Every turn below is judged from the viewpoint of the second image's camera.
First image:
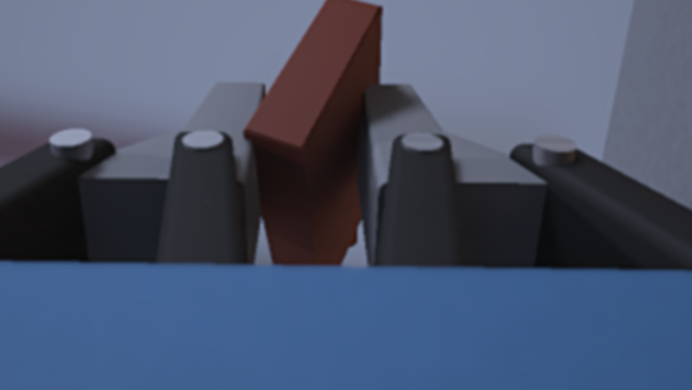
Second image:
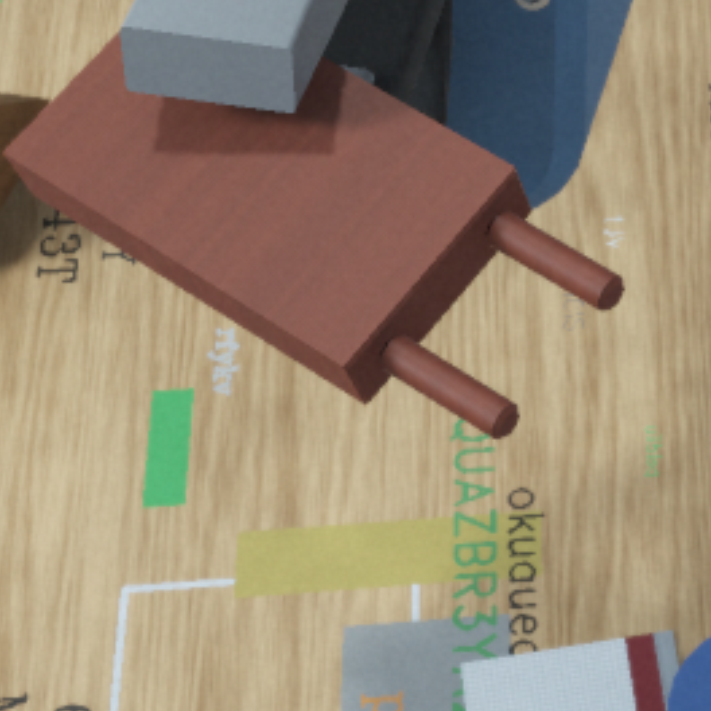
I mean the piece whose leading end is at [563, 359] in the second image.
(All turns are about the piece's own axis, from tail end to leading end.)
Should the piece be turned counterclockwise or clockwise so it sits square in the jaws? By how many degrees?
clockwise, 24°
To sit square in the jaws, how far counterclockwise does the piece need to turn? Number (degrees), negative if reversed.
-24
